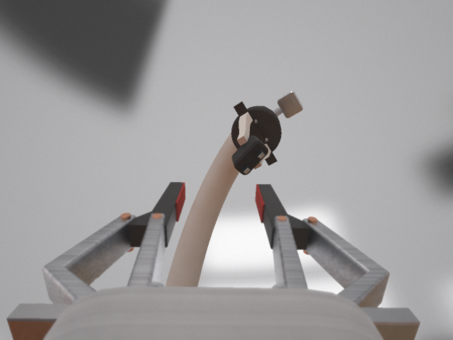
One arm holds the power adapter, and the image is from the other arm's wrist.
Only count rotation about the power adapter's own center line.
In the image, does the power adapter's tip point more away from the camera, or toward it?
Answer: toward
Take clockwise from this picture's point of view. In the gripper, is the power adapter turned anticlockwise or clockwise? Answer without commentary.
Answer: anticlockwise
